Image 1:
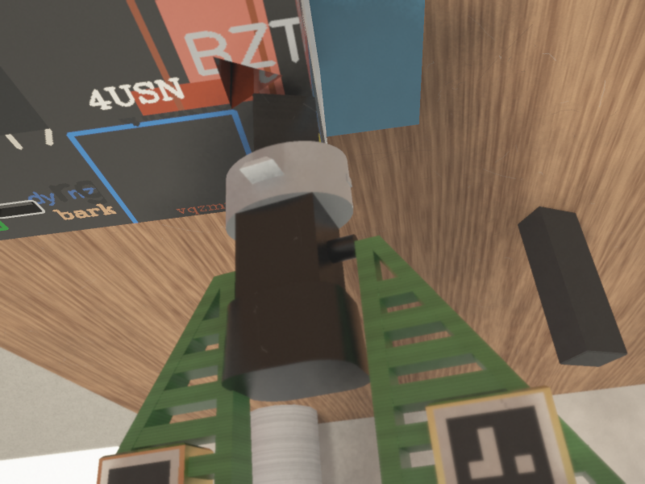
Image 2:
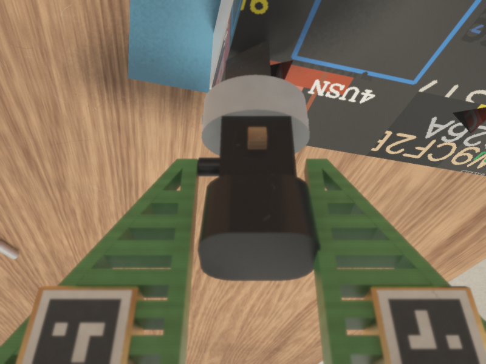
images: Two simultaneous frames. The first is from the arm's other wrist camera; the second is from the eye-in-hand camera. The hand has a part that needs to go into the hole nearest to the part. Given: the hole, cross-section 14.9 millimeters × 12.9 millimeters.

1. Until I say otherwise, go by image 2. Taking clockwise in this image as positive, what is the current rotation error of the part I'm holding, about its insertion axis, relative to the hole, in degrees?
-14°
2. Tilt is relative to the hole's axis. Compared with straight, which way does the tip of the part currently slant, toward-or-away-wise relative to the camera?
Away from the camera
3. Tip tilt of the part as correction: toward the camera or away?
As correction, the tip should be tilted 2° toward the camera.
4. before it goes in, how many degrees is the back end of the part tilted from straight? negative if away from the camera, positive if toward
+2°
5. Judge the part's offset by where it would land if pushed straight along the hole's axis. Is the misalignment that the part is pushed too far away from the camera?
No
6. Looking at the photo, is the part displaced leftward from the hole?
Yes
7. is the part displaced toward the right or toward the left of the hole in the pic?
toward the left
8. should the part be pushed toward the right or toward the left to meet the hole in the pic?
toward the right
